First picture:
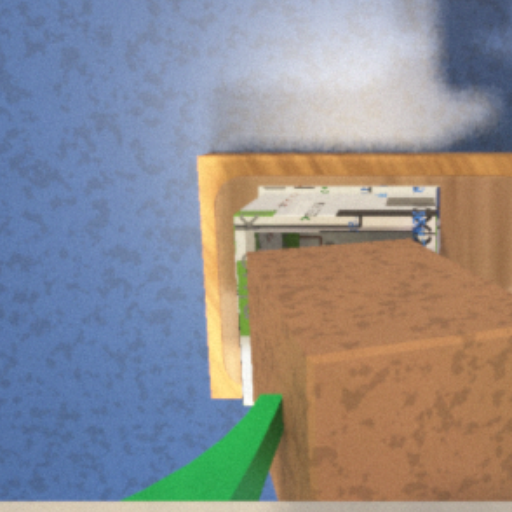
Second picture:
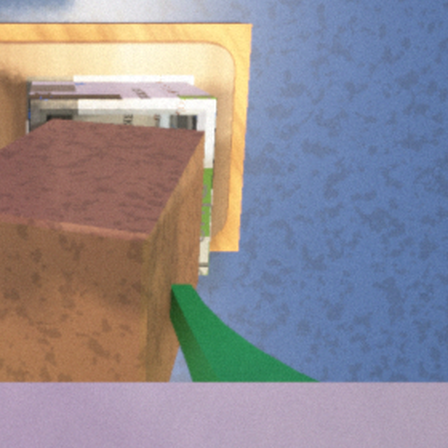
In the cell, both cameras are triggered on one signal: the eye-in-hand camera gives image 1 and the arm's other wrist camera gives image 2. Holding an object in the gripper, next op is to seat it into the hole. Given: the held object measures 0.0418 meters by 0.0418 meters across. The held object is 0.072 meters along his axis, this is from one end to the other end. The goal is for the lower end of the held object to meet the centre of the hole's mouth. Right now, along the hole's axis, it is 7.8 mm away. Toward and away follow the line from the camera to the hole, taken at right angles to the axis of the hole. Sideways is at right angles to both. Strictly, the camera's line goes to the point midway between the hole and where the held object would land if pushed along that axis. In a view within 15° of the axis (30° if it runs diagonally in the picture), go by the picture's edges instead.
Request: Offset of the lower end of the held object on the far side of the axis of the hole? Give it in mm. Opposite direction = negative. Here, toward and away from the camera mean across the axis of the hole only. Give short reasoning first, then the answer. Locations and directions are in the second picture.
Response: The second picture: tip at [125, 197], hole at [121, 189]
The first picture: tip at [332, 324], hole at [337, 313]
Let g be the gap along the axis, d the offset away from the second picture's camera, and s the offset to the right in the second picture
s ≈ 0.2 mm
In the second picture it looks 2.4 mm out along the axis: 0.32 g + 0.95 d = 2.4
In the first picture it looks 3.0 mm out along the axis: 0.35 g - 0.7 d + 0.62 s = 3.0
Solving: g = 7.9 mm, d = -0.1 mm
=> -0.1
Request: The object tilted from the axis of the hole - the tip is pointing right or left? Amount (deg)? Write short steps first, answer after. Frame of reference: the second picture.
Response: Tip at [125, 197]
50 mm back along its center line: [65, 277]
If it were straight, that would be at [157, 279]
The difference has a component of 86.4 px left
At about 5.04 px/mm, that's 86.4 / 5.04 = 17.1 mm
Its tail end leans asin(17.1 / 50) = 20° that way, so its tip points right
=> Right, 20°
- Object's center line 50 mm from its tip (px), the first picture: [397, 407]
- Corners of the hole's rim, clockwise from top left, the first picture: [252, 233], [417, 233], [417, 388], [259, 388]
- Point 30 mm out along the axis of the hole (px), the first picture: [320, 358]
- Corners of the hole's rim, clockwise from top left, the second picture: [46, 115], [199, 115], [192, 259], [46, 259]
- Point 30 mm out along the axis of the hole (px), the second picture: [136, 227]
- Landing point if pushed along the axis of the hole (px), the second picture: [121, 188]
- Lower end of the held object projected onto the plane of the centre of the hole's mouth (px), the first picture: [336, 313]
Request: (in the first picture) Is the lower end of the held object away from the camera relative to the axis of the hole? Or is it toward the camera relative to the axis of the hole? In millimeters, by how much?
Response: Away, 0.3 mm
